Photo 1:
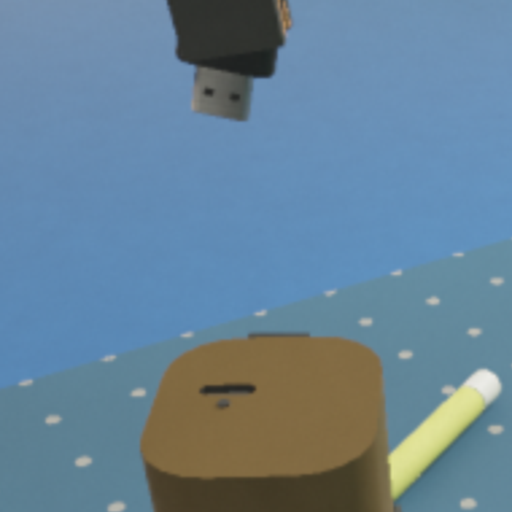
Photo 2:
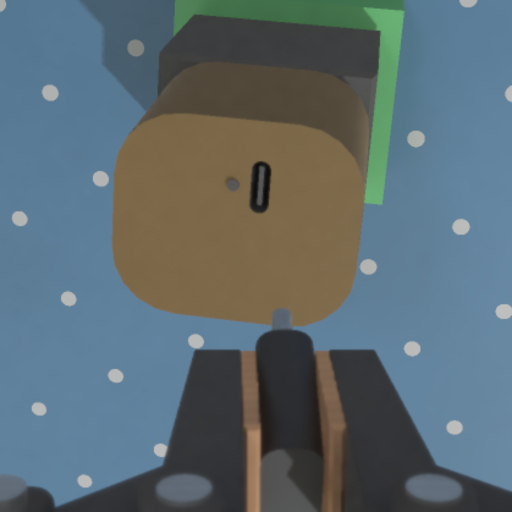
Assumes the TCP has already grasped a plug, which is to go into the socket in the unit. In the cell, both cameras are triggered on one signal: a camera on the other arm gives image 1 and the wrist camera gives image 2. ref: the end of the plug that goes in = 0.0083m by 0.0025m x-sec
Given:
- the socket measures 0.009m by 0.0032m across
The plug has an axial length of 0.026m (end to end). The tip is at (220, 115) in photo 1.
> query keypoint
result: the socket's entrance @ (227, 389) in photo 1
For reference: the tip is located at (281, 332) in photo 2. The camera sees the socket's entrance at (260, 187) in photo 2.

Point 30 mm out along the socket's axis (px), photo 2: (234, 261)
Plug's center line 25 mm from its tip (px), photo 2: (290, 487)
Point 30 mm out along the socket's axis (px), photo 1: (199, 215)
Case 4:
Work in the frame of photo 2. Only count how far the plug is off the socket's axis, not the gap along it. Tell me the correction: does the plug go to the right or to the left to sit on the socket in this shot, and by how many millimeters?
To the left, 8.2 millimeters
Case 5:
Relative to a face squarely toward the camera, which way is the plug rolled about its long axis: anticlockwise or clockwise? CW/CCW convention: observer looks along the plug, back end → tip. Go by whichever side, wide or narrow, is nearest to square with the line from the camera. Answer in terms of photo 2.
Clockwise
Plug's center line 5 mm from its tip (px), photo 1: (223, 81)
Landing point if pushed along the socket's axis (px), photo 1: (256, 364)
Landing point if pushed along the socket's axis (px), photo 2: (306, 213)
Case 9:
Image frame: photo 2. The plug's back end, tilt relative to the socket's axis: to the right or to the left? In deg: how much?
Right, 11°
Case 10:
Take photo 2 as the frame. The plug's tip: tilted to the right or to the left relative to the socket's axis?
Left
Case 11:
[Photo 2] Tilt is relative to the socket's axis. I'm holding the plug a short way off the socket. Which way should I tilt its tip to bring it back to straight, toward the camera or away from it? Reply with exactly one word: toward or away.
away
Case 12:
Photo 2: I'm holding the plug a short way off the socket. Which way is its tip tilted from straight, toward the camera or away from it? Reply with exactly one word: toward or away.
toward
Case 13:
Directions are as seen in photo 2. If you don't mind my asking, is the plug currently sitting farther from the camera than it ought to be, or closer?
farther
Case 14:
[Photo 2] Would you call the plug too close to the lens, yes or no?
No
